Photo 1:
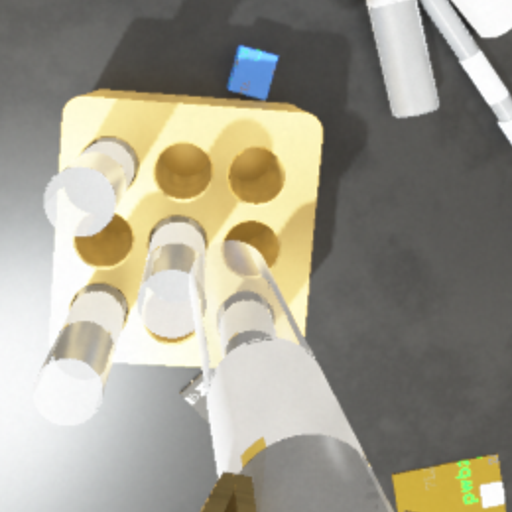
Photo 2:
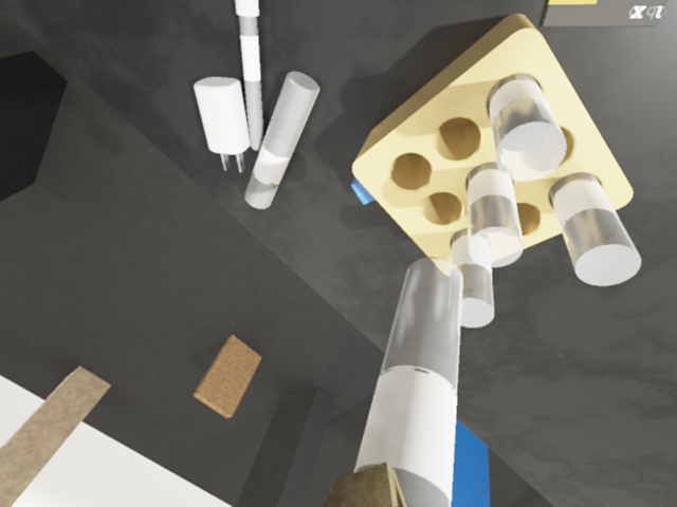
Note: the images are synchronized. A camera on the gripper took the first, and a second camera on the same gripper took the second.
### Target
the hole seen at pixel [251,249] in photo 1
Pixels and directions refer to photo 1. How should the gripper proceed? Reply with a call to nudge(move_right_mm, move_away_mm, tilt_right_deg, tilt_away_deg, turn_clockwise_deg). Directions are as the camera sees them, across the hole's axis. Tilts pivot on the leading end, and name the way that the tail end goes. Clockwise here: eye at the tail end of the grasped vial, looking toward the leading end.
nudge(9.0, 21.0, -4, -3, 0)
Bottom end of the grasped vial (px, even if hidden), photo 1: [228, 278]
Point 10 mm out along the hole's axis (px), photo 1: [253, 257]
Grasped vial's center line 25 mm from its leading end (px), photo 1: [243, 324]
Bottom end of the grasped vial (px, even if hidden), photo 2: [434, 277]
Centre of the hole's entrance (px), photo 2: [457, 140]
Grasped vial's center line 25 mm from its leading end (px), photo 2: [426, 324]
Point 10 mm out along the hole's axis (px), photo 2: [456, 148]
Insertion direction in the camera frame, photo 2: [0.27, -0.62, 0.73]
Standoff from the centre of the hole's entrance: 78.2 mm
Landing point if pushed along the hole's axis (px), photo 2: [444, 180]
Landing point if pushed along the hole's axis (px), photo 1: [218, 203]
